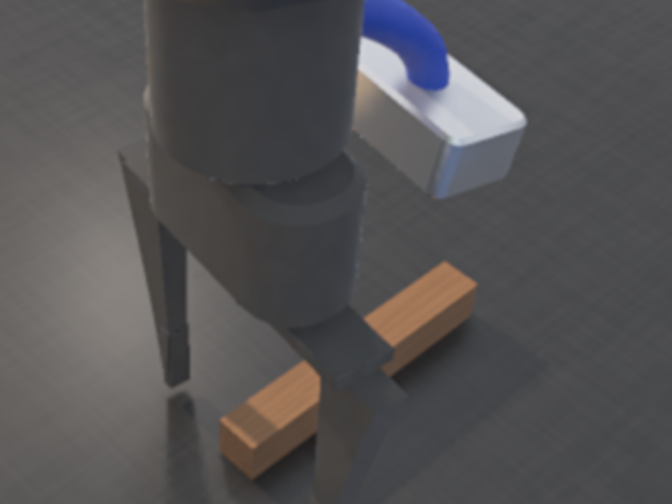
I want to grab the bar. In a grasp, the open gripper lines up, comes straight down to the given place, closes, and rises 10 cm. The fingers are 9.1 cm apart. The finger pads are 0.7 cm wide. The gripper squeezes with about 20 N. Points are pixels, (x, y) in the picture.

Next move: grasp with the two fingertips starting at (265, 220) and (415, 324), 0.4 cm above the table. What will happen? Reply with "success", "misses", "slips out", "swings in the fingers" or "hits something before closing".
hits something before closing
